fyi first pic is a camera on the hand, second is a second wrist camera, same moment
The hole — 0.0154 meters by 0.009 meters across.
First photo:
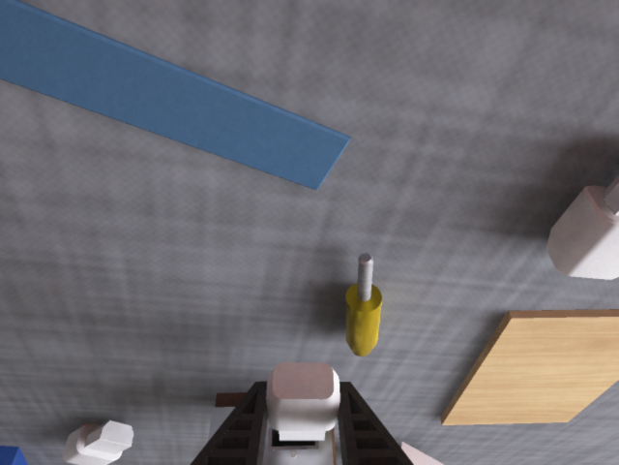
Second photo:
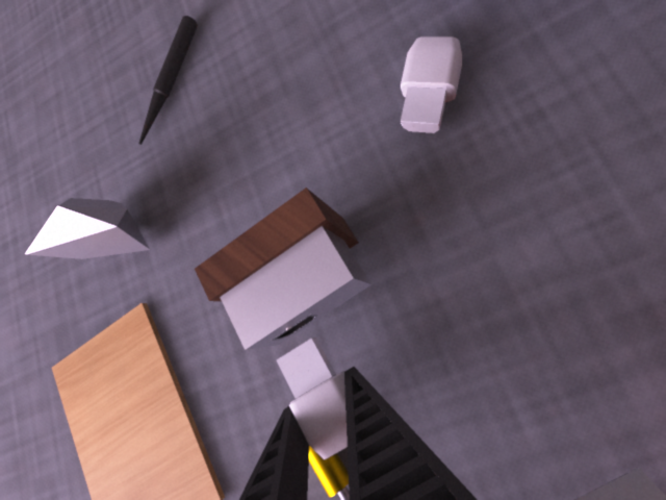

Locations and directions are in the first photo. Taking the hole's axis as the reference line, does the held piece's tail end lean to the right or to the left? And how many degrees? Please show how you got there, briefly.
Tip at [302, 427]
30 mm back along its center line: [303, 388]
If it were straight, that would be at [302, 390]
The difference has a component of 0.5 px to the right
At about 3.37 px/mm, that's 0.5 / 3.37 = 0.1 mm
Its tail end leans asin(0.1 / 30) = 0° that way
So: 0 degrees

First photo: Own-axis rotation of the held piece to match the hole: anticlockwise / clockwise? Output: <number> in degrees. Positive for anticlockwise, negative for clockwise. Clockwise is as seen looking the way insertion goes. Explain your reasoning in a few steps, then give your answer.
Across its tip, its midline runs from [280, 427] to [323, 427]
Matched to the hole, that would run from [280, 427] to [323, 426]
So it's rolled about 2° clockwise
So: +2

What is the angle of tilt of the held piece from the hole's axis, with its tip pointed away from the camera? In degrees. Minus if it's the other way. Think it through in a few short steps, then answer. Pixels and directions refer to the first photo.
Tip at [302, 427]
30 mm back along its center line: [303, 388]
If it were straight, that would be at [302, 390]
The difference has a component of 1.3 px further from the camera
At about 3.28 px/mm, that's 1.3 / 3.28 = 0.4 mm
Its tail end leans asin(0.4 / 30) = 1° that way, so its tip points nearer to the camera
So: -1
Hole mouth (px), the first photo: [293, 432]
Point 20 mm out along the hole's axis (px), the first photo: [292, 410]
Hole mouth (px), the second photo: [296, 327]
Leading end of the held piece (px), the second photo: [298, 348]
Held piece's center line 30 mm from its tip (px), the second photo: [339, 427]
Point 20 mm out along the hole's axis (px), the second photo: [323, 377]
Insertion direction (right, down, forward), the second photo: [-0.49, -0.82, 0.30]
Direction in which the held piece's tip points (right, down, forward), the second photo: [-0.49, -0.82, 0.29]
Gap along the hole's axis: 6.6 mm
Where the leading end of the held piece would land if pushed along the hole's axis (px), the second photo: [289, 331]
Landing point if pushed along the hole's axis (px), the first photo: [301, 434]
